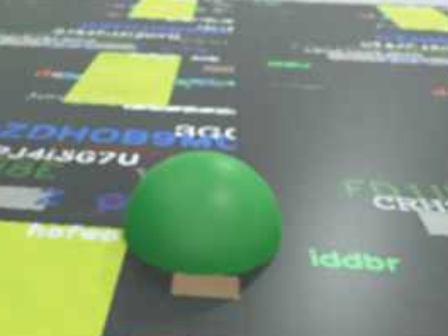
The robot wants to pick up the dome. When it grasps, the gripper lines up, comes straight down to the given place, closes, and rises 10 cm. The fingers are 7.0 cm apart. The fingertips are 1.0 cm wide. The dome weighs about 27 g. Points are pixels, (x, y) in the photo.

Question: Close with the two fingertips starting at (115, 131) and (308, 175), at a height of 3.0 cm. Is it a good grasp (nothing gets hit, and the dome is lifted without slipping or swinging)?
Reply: No.
